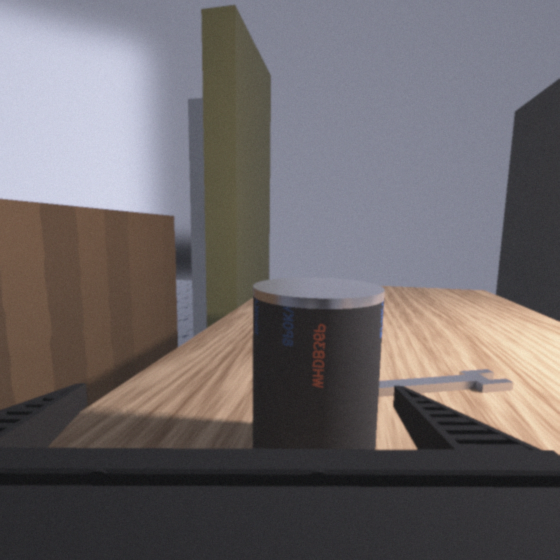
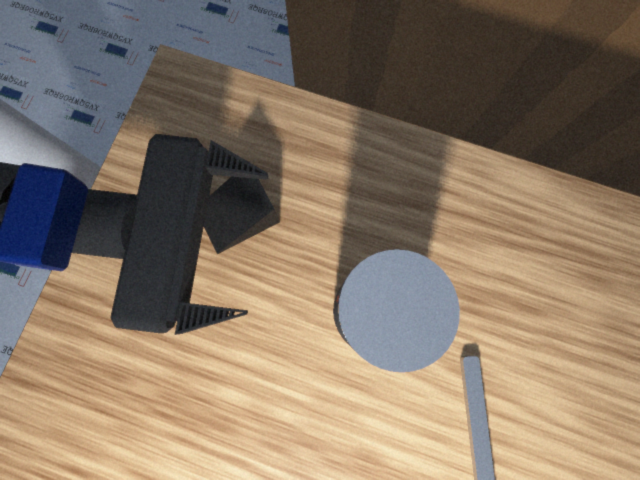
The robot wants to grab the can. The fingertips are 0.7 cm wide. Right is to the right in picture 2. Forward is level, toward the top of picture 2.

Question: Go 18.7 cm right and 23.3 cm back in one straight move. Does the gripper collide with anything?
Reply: Yes.
